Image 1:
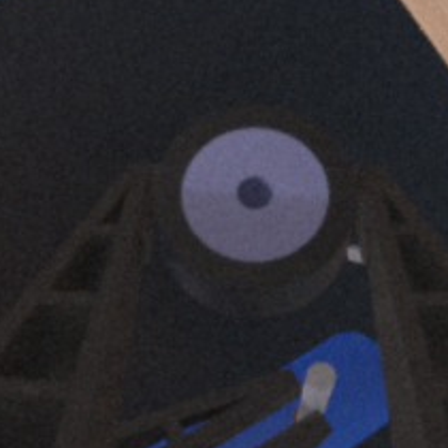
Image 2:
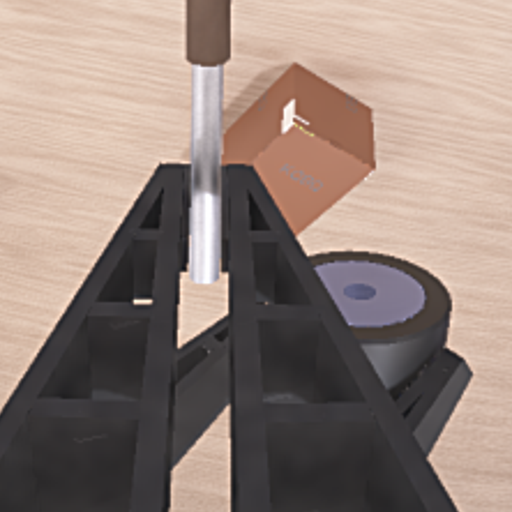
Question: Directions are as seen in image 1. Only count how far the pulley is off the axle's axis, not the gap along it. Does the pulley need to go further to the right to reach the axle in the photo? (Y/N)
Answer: Y
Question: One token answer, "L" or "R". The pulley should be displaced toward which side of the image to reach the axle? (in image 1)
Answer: R
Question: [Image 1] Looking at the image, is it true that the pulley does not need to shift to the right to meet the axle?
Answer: No
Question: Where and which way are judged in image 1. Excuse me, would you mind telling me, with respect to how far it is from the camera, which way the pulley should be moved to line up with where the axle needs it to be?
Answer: Nearer the camera
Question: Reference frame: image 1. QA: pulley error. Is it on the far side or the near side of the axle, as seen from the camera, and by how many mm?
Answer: Far side, 27.8 mm
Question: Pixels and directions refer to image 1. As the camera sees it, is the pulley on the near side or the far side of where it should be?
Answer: the far side
